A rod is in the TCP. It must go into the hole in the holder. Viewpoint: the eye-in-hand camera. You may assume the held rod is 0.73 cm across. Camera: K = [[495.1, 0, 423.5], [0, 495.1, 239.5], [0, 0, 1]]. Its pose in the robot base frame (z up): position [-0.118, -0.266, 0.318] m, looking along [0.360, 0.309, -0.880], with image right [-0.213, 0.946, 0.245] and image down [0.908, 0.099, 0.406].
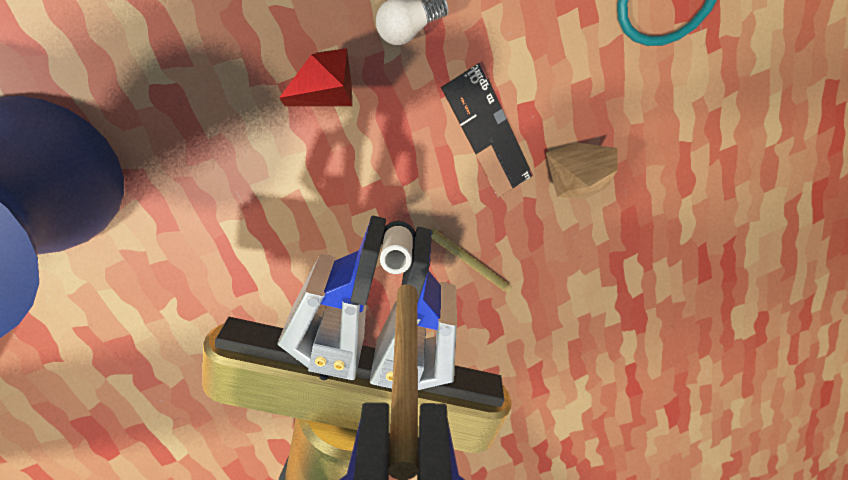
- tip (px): (407, 292)
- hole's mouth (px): (395, 260)
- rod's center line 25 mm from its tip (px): (406, 340)
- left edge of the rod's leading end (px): (397, 291)
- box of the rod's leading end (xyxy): [397, 284, 417, 300]
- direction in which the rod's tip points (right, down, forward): [-0.02, -0.52, 0.85]
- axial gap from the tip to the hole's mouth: 9.5 mm
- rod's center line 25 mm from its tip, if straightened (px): (405, 329)
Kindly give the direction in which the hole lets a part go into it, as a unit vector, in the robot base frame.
[0.00, 0.24, -0.97]
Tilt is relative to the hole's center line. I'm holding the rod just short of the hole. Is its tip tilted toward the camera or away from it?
Toward the camera.
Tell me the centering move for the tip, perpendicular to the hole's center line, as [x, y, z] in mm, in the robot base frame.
[-7.4, -5.8, -1.5]
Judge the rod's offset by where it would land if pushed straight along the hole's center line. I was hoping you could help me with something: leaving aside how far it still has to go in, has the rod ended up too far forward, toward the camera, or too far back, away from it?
back
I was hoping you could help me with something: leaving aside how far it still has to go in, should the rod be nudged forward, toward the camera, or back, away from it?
forward
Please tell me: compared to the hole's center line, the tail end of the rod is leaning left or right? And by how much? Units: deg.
right, 1.4°
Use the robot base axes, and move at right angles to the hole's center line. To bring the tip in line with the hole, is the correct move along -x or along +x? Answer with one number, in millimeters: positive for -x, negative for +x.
7.4
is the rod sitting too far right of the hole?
yes
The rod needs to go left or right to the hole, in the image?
Left
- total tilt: 9.6°
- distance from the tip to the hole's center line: 9.6 mm
